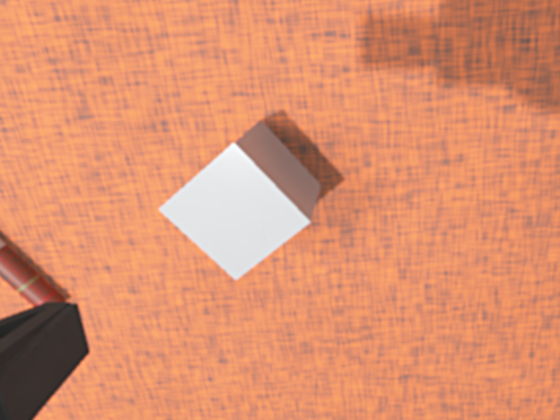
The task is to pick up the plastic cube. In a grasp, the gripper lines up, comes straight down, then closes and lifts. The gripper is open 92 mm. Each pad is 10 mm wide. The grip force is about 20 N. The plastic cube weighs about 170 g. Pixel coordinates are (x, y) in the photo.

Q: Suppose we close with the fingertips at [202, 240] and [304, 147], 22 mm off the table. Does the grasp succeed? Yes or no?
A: Yes
